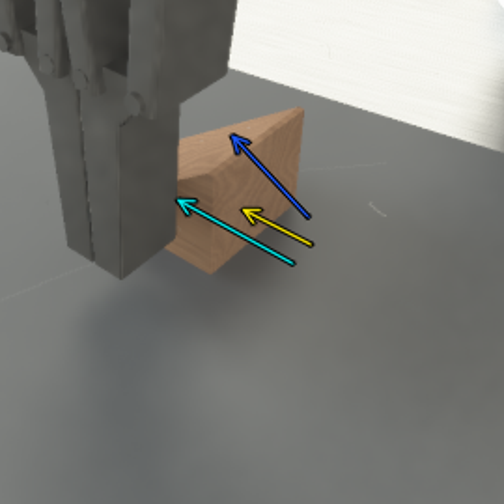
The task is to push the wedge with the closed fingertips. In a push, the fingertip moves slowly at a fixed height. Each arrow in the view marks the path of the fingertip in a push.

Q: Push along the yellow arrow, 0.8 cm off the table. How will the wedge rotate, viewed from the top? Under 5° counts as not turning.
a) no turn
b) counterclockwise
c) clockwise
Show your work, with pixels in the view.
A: The push goes from [310, 244] to [243, 209].
In the view, it goes mostly left.
The center of mass is at [211, 182]. Projected to the push's height, it's at [210, 193].
The push's line passes through the center of mass.
Pushing left, through the center of mass, slides it with almost no turn.
Answer: a
